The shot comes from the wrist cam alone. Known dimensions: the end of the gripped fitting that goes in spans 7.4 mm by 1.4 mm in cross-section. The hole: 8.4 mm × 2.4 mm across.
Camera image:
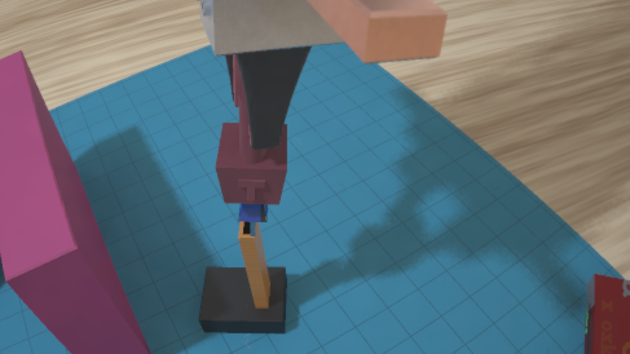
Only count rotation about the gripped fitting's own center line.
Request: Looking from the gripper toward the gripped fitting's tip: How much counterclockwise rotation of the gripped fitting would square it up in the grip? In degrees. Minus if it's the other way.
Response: 17
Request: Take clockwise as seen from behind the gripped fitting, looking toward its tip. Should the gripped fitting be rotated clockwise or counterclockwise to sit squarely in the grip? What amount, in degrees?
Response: counterclockwise, 17°
